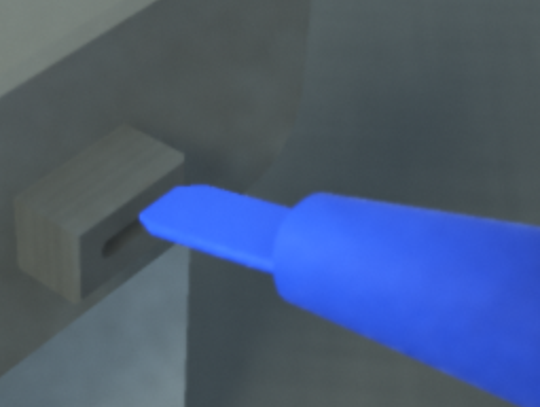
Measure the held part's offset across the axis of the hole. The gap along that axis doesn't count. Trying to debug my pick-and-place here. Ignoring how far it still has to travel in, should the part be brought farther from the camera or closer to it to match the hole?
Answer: Farther

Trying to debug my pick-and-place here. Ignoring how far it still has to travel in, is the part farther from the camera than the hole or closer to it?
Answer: Closer

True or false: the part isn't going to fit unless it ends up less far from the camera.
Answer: False

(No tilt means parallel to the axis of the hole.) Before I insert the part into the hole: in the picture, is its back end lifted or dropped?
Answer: Lifted

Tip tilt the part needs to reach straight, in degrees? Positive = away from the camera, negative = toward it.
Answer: -11°

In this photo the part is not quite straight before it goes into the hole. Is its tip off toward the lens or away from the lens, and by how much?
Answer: Away from the lens, 11°

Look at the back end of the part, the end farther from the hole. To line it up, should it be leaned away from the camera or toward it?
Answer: Away

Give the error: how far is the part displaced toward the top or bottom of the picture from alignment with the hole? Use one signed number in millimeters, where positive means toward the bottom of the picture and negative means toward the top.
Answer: -3.4 mm

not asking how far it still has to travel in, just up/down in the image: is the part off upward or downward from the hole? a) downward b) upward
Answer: b

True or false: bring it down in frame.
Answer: True
